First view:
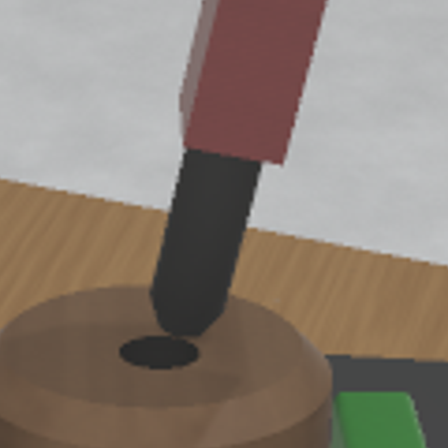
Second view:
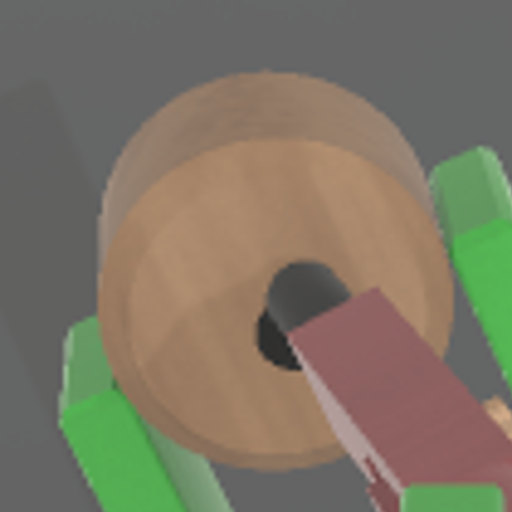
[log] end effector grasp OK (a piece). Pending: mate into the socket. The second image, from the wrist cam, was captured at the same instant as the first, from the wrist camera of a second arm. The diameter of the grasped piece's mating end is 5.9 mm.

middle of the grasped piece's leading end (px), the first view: (180, 326)
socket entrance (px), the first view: (159, 352)
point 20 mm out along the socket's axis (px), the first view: (163, 101)
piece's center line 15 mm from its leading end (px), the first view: (224, 152)
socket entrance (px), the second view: (294, 333)
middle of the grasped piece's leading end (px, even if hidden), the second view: (295, 287)
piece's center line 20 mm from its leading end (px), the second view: (367, 375)
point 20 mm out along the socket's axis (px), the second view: (307, 431)
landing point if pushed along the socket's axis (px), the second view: (295, 284)
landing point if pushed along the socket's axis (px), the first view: (180, 332)
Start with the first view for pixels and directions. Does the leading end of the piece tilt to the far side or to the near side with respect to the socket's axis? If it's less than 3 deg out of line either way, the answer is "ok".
far side
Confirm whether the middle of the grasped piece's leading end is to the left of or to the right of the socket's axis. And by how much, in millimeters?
1.6 mm right
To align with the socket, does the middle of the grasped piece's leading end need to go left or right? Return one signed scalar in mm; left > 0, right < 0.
1.6
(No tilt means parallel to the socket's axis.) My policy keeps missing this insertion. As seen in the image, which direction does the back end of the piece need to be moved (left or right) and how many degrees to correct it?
Left, 12 degrees
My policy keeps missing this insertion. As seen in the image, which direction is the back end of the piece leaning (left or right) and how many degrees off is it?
Right, 12 degrees
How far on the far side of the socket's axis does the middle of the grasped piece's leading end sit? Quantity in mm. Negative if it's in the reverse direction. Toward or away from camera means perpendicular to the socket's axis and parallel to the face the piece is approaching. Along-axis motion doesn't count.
3.7
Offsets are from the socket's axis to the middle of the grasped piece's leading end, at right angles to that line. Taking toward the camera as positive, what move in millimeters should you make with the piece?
3.7 mm
